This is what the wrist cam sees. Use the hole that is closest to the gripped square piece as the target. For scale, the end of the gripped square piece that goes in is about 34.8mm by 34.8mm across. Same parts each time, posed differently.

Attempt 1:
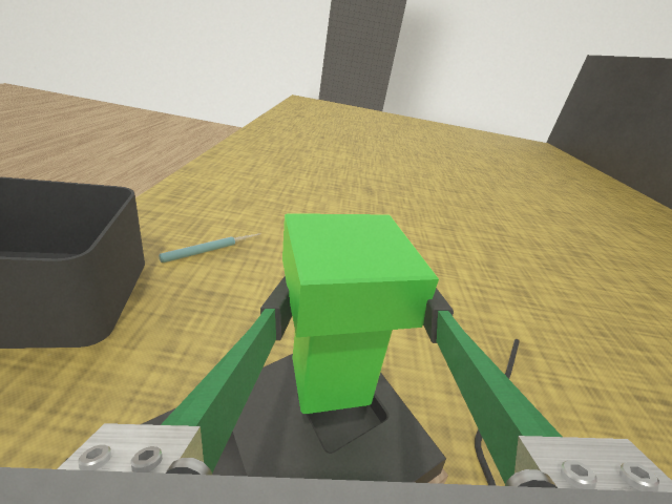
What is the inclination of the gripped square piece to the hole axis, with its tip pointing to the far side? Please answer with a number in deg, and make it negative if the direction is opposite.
-5

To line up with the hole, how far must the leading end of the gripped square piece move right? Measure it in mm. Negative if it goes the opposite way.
5

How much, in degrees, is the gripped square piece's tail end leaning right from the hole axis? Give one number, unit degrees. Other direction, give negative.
9

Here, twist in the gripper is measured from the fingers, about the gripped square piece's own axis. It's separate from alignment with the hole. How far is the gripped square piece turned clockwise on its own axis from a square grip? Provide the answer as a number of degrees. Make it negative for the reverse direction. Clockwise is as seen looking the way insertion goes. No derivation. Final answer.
-16

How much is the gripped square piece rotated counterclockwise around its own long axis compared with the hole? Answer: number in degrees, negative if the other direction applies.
-17

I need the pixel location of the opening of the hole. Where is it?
[341, 404]

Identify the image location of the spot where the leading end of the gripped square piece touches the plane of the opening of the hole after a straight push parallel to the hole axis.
[331, 399]

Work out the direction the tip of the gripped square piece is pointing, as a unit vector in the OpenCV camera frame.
[-0.12, 0.84, 0.53]

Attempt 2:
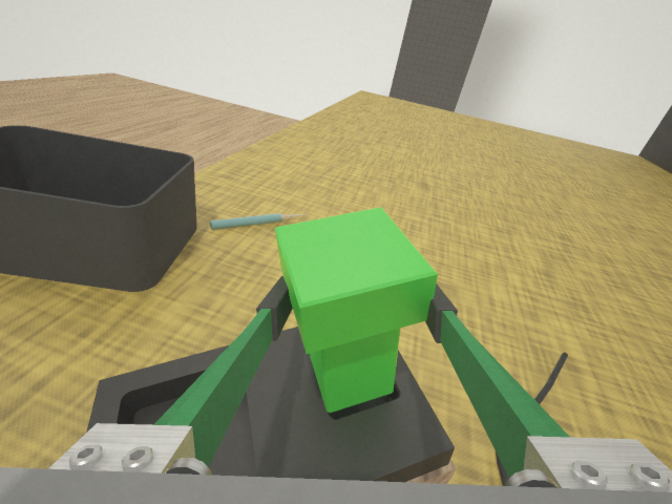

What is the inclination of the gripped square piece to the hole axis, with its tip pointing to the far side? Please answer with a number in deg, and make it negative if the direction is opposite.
0

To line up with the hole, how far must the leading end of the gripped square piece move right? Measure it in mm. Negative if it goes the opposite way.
2

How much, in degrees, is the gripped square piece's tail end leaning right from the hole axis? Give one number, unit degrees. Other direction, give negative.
0

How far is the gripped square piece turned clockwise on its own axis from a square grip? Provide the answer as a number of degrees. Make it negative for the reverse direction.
-20

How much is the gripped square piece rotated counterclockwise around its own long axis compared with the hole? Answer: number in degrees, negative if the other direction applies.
-1

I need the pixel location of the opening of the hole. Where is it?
[354, 376]

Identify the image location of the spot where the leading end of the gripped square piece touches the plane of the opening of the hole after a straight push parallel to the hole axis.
[350, 376]

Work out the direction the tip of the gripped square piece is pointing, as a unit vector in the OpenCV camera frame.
[0.03, 0.80, 0.60]

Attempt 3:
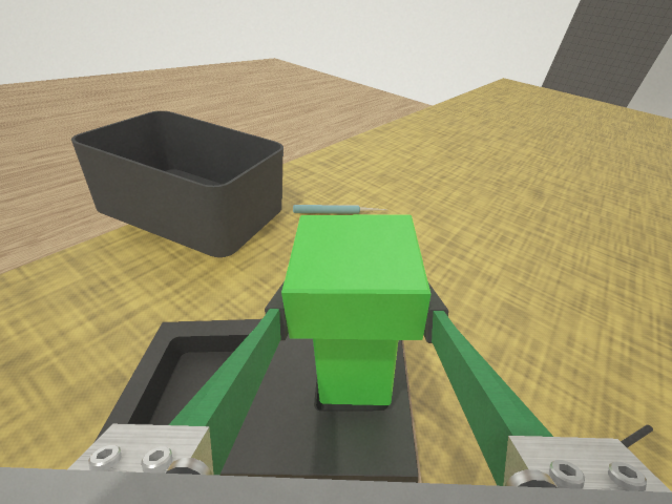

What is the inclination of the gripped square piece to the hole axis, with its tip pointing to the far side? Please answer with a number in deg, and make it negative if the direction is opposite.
0

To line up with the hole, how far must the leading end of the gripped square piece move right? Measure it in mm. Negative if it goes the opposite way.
-2

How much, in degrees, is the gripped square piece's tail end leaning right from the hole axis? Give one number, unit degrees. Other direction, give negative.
4

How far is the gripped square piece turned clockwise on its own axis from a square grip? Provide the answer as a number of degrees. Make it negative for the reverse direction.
0

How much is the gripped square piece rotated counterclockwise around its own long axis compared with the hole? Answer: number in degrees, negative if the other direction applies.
0

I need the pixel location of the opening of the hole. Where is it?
[351, 376]

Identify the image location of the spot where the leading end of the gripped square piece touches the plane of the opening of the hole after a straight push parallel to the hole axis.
[356, 382]

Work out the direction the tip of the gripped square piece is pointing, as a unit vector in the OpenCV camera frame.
[0.03, 0.80, 0.60]

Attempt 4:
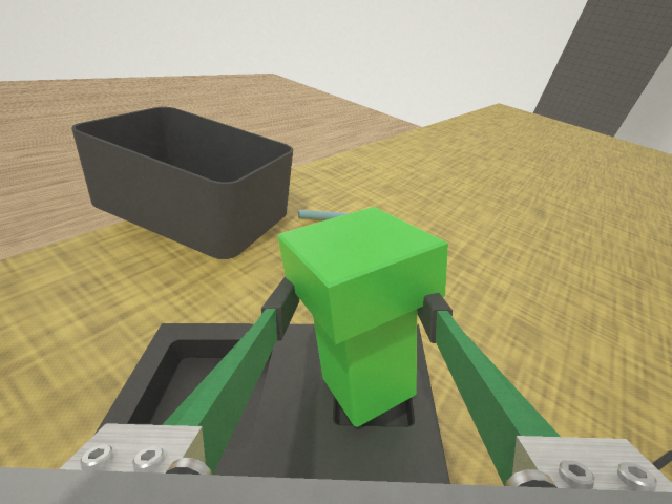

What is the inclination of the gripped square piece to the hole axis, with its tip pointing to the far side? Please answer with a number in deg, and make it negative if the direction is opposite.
-7

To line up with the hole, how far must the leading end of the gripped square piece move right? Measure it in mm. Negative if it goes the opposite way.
2

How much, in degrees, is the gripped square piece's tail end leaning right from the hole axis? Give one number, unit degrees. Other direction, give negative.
-4

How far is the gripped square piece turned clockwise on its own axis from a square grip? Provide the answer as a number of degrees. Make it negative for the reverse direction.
-30

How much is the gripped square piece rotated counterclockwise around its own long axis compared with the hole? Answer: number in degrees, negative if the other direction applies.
31

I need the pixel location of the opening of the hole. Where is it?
[372, 388]

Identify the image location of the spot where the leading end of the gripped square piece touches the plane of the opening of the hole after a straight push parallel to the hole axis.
[367, 387]

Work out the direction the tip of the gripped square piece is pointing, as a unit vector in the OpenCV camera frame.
[0.10, 0.88, 0.46]

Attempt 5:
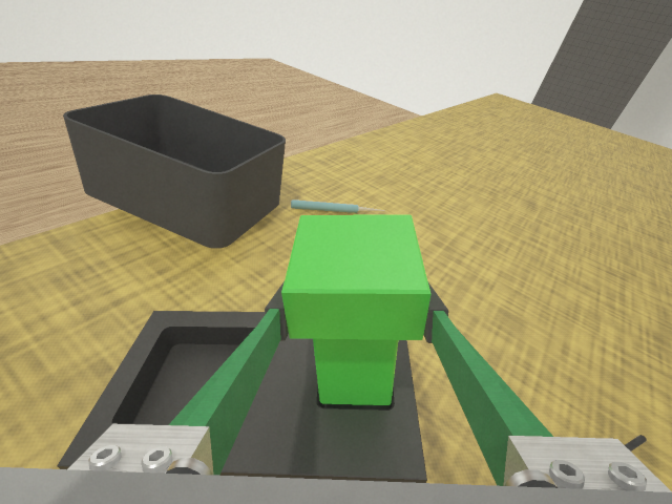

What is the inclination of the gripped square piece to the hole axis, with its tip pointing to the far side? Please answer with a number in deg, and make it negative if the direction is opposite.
0

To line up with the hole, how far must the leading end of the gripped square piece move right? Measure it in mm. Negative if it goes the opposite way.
0

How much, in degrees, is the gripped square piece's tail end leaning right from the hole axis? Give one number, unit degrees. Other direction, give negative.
0

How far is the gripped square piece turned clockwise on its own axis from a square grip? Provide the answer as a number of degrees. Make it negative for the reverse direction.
0

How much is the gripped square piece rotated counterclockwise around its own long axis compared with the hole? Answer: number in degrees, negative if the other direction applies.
0

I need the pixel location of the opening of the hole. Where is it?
[355, 374]

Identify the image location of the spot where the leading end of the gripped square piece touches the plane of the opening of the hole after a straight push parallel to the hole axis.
[355, 374]

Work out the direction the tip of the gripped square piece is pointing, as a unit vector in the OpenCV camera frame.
[0.03, 0.80, 0.60]

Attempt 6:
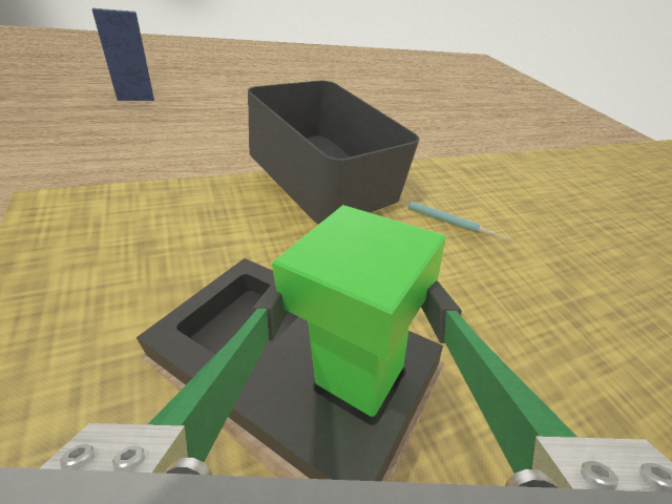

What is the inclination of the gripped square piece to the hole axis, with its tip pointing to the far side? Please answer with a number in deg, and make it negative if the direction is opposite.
0

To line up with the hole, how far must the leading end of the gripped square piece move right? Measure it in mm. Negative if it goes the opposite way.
0

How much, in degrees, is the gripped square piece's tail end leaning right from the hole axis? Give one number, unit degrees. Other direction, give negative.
0

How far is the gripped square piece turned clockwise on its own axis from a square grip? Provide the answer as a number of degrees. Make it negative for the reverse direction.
31

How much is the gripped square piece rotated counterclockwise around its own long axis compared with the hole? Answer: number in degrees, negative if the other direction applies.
0

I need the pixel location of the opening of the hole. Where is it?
[360, 378]

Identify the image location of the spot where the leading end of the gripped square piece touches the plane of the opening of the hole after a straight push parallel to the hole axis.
[360, 378]

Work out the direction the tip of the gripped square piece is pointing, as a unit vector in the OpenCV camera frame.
[0.03, 0.80, 0.60]

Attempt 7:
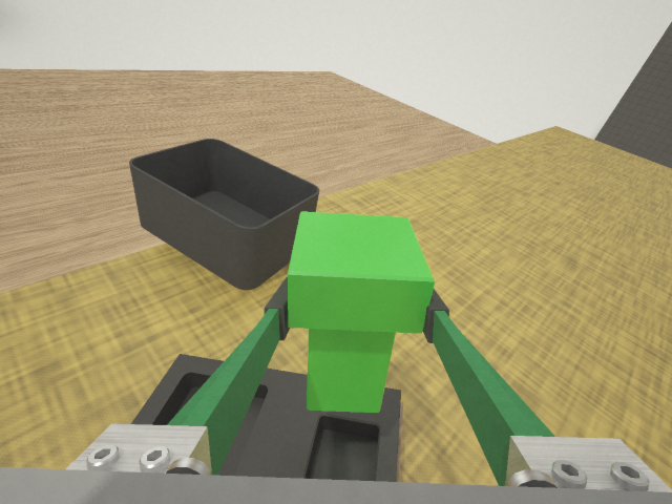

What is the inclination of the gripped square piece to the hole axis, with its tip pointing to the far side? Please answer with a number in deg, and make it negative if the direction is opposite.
-4

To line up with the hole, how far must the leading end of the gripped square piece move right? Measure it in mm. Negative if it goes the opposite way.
0

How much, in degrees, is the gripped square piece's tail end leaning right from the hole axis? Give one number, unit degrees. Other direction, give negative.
5

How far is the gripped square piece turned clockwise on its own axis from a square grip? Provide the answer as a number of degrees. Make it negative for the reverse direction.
-3

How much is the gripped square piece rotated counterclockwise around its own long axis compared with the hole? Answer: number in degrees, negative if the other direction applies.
12

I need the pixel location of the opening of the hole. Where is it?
[344, 450]

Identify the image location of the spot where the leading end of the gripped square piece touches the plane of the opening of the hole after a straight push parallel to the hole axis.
[344, 430]

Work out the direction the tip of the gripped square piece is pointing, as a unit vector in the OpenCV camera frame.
[-0.06, 0.86, 0.51]

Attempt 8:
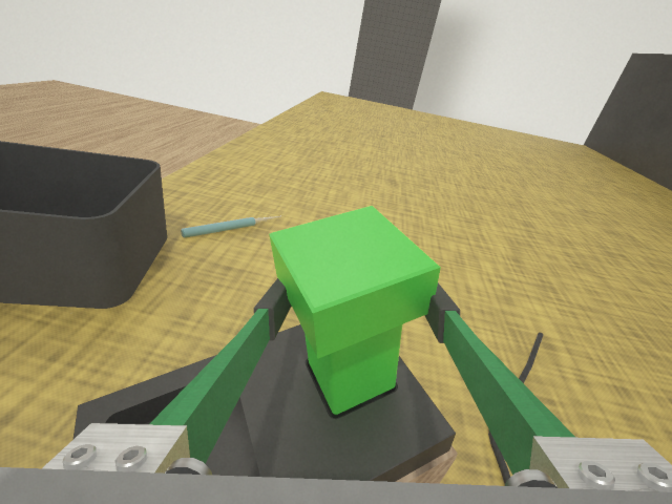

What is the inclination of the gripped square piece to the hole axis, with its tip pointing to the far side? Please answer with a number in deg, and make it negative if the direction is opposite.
0

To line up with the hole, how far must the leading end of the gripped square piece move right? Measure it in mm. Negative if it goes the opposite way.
0

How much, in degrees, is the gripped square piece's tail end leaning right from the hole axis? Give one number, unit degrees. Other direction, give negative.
0

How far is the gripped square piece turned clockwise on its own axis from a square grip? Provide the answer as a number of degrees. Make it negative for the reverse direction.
-27

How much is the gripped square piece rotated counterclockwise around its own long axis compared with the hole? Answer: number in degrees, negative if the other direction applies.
0

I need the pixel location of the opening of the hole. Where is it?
[349, 373]

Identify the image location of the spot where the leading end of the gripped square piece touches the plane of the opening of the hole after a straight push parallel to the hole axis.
[350, 373]

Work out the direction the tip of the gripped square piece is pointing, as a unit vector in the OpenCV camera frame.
[0.03, 0.79, 0.61]
